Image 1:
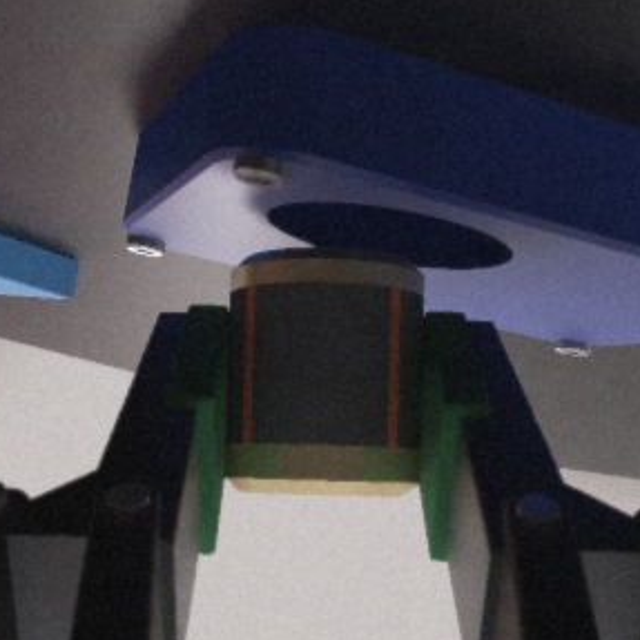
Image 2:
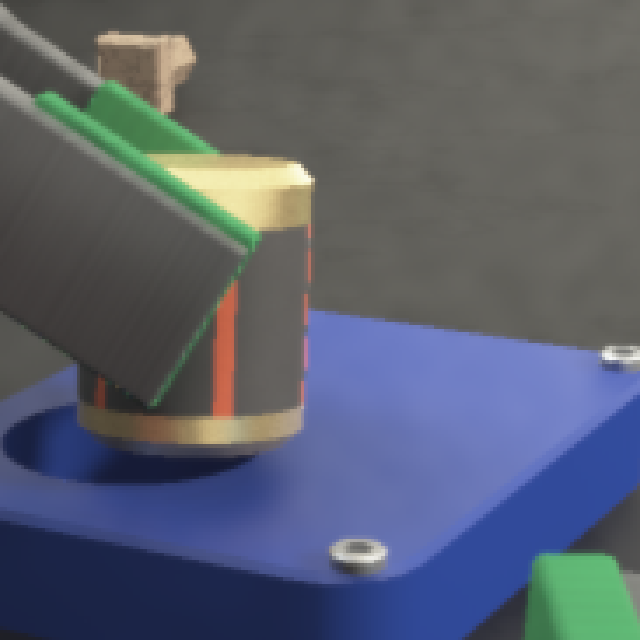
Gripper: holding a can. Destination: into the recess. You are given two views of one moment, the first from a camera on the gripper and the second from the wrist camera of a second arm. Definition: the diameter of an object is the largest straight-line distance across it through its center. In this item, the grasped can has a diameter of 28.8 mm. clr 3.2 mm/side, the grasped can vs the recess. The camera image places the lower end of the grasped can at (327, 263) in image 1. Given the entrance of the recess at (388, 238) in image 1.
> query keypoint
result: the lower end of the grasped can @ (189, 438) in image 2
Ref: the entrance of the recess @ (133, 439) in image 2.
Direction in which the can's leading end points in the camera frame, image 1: [0.03, -1.00, 0.03]
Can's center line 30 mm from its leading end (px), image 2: (195, 197)
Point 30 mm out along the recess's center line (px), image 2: (129, 211)
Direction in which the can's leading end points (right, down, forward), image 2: [-0.02, 0.94, 0.33]
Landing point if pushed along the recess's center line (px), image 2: (190, 462)
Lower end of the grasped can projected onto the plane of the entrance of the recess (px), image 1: (331, 241)

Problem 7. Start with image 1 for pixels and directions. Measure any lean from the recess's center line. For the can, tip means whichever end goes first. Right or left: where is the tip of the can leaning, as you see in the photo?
left

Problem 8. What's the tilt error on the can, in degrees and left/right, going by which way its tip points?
8.5° left

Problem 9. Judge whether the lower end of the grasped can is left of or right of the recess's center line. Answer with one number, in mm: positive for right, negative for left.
-8.0

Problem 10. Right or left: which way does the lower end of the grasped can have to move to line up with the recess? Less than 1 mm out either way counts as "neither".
Right

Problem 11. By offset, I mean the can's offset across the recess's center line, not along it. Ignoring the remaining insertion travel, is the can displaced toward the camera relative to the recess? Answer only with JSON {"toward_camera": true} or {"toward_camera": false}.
{"toward_camera": false}

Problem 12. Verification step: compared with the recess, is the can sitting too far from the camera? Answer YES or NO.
YES

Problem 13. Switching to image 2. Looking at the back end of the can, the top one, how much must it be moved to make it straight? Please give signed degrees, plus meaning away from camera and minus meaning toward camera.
-8.3°

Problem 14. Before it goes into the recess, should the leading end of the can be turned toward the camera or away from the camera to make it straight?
away

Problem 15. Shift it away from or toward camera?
Away

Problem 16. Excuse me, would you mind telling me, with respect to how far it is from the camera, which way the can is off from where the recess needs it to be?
Too near the camera
